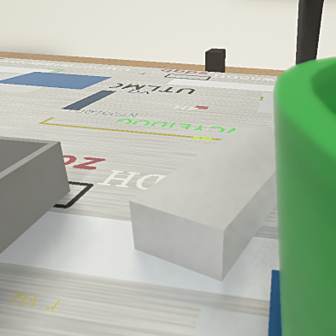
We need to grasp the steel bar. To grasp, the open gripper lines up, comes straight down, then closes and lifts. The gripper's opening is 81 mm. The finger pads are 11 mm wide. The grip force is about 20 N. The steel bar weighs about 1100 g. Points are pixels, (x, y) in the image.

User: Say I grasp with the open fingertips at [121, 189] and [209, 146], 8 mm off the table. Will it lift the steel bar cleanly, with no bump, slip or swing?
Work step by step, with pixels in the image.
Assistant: Way in: clear.
Between the pads: nothing. They close 16 mm to the side of it.
Answer: No
